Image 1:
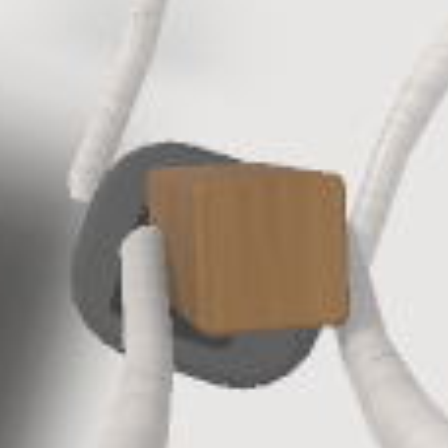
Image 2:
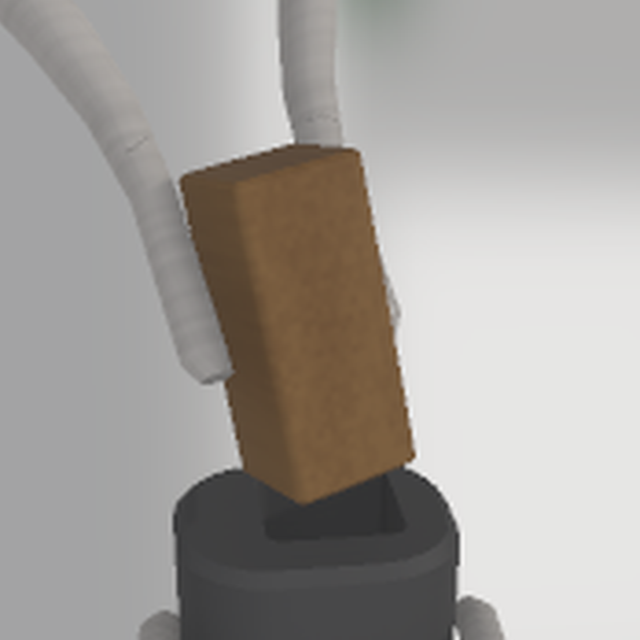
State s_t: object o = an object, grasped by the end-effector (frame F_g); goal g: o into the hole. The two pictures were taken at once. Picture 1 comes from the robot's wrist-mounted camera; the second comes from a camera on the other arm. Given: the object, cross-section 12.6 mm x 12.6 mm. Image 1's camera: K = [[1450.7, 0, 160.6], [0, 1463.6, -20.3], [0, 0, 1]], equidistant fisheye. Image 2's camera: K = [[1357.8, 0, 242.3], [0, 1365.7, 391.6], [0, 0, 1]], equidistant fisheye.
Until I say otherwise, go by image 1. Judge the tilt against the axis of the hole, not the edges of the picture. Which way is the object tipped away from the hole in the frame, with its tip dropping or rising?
rising
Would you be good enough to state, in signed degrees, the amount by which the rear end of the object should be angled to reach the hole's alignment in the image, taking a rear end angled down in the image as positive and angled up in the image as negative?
-9°
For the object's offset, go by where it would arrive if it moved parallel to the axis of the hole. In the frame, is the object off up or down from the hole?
up
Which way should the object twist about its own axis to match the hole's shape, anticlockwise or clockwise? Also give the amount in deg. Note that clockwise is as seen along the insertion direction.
22° clockwise
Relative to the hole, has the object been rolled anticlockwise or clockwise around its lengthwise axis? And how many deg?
22° anticlockwise
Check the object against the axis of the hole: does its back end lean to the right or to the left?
right
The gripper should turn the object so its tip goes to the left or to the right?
So the tip goes to the right.
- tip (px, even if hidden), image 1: (210, 227)
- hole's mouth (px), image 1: (188, 272)
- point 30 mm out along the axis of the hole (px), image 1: (200, 253)
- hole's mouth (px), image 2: (328, 503)
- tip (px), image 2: (328, 467)
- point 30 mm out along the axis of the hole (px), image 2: (328, 205)
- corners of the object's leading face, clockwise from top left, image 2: (246, 472), (351, 432), (414, 461), (303, 505)
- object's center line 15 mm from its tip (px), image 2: (297, 313)
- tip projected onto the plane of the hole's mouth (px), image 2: (328, 526)
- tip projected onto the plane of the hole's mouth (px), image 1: (207, 233)
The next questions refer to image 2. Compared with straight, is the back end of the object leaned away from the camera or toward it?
Away from the camera
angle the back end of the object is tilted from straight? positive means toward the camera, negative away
-5°
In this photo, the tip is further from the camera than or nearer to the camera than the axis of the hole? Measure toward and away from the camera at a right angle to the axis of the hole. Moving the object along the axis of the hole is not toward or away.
nearer
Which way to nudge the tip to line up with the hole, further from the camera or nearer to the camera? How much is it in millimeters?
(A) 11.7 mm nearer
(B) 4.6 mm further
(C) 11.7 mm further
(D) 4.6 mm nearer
B
